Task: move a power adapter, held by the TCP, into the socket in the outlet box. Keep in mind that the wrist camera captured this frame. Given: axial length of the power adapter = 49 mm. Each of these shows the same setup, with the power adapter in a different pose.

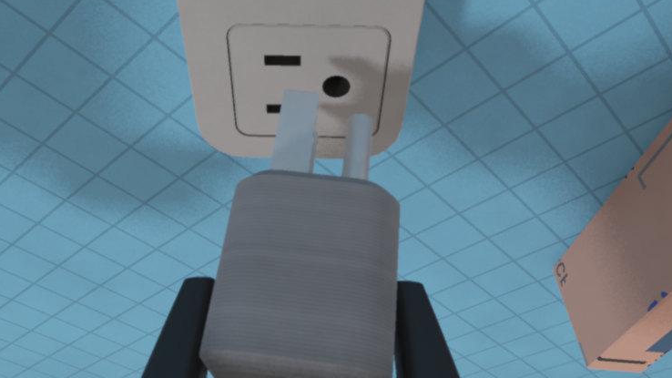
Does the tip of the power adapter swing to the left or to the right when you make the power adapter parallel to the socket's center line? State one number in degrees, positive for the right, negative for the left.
-6.8
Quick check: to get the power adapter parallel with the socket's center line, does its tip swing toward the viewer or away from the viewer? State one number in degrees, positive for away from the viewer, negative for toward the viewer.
+13.7
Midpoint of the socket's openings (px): (307, 86)

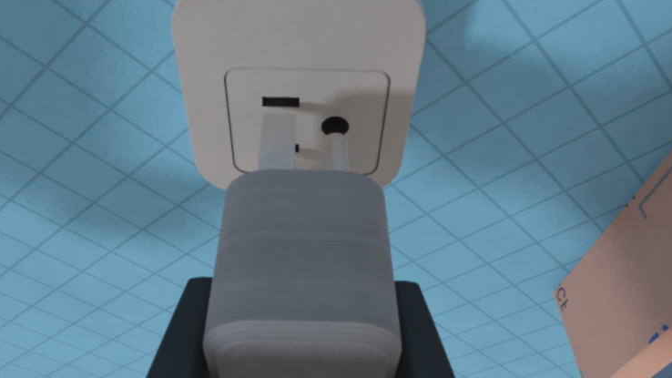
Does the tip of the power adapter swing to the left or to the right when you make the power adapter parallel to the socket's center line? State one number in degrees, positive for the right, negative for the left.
0.0
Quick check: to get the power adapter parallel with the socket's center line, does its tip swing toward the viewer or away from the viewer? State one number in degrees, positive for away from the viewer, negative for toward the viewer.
0.0
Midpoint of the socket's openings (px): (306, 126)

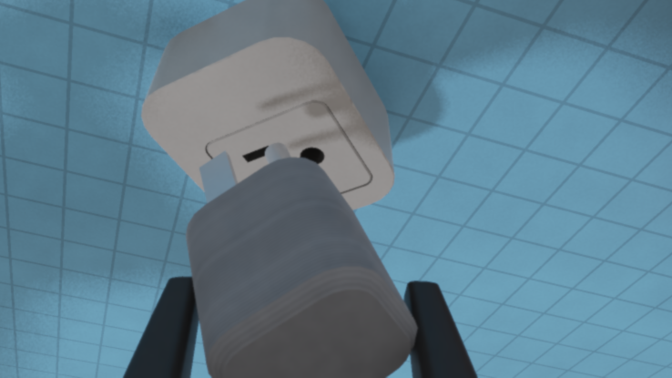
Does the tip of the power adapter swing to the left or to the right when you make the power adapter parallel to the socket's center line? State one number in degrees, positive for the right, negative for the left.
+16.6
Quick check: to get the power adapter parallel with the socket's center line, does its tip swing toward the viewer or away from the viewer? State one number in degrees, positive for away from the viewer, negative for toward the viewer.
-11.8
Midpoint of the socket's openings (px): (290, 164)

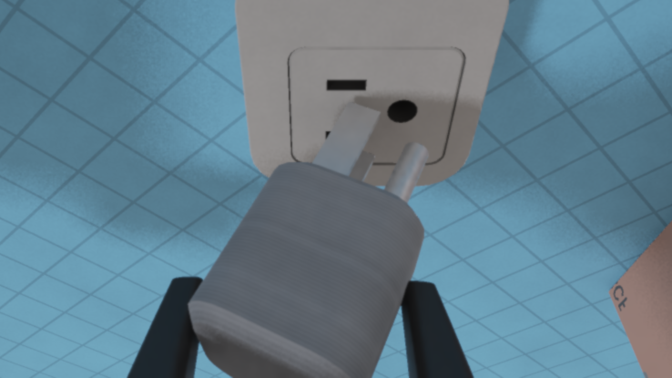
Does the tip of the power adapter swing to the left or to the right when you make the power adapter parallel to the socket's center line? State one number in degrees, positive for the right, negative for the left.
-26.1
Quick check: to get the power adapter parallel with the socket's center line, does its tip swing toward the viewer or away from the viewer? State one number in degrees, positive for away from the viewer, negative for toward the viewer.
+2.9
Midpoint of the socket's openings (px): (371, 111)

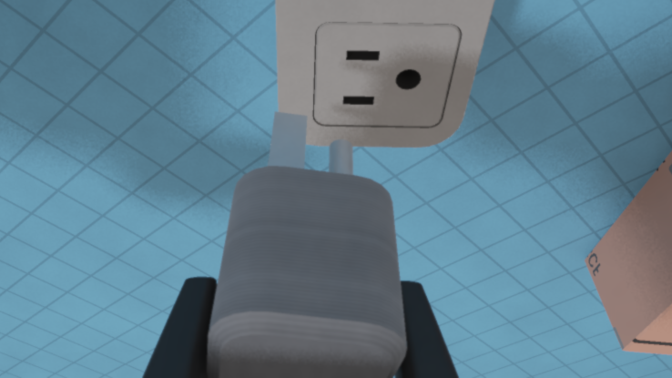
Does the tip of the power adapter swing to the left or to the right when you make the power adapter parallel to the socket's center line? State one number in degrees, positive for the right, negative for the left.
-1.5
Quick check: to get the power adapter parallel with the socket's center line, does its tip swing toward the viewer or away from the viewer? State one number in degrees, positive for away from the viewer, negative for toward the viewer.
-0.2
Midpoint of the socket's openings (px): (382, 79)

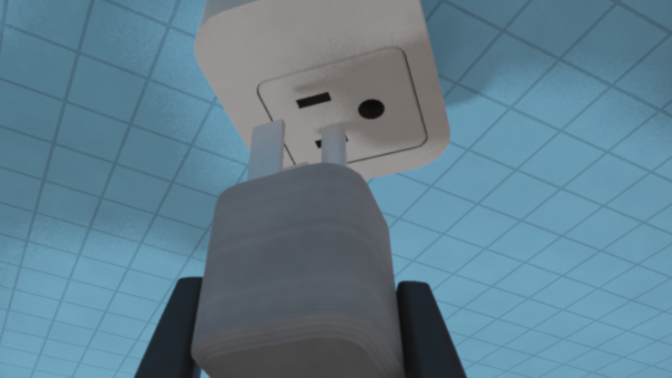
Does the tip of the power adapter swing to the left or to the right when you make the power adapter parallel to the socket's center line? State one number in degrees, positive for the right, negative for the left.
0.0
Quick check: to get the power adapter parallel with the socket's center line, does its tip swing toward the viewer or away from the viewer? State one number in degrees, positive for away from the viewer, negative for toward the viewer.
+0.1
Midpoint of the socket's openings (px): (345, 115)

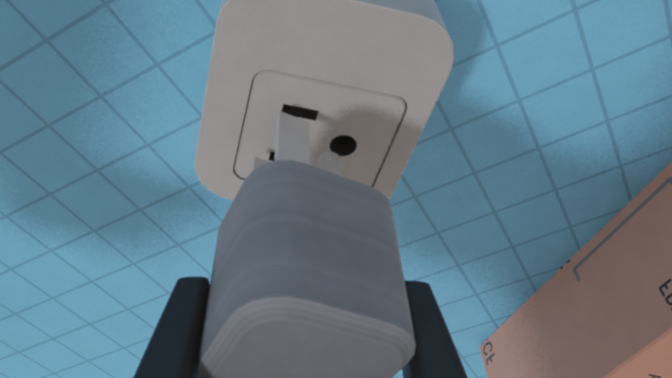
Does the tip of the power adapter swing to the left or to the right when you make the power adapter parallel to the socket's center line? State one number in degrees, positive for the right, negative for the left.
-0.1
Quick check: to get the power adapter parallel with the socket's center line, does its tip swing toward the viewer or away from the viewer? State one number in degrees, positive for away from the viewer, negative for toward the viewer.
+0.1
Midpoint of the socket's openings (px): (316, 140)

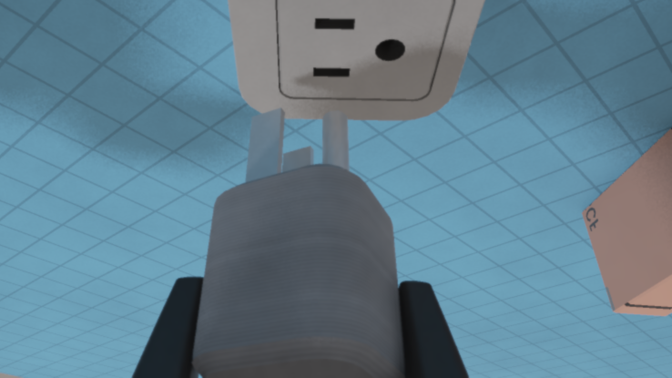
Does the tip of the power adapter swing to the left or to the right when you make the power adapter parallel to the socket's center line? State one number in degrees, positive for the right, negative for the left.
-0.2
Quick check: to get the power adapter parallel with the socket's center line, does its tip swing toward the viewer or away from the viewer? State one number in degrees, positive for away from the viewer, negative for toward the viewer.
-1.6
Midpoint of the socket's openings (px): (359, 49)
